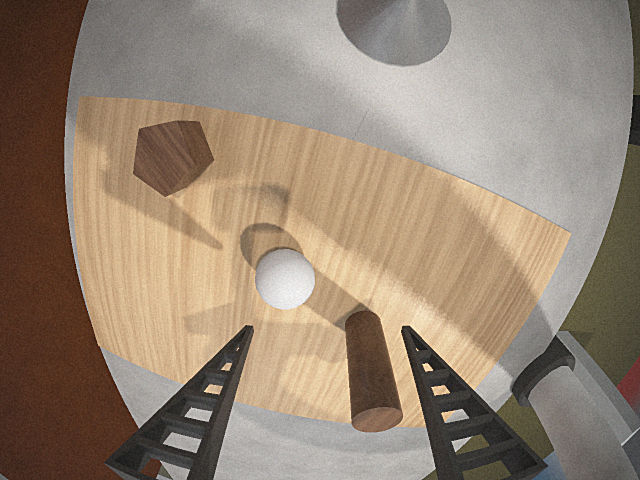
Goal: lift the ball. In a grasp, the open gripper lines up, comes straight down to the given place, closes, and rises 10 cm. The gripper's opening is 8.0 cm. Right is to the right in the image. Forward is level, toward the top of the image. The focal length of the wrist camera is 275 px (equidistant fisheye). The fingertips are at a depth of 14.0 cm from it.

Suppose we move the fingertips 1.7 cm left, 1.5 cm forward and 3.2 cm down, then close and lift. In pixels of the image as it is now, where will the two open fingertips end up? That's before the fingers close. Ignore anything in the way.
(236, 275) and (366, 276)

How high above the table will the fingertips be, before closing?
1.8 cm

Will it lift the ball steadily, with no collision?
Yes.

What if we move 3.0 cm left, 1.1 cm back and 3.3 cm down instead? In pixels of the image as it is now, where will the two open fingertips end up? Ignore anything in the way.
(224, 306) and (343, 309)

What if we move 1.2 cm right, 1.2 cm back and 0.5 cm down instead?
(278, 339) and (415, 337)

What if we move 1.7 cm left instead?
(224, 326) and (370, 329)

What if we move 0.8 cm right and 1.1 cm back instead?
(270, 344) and (412, 342)
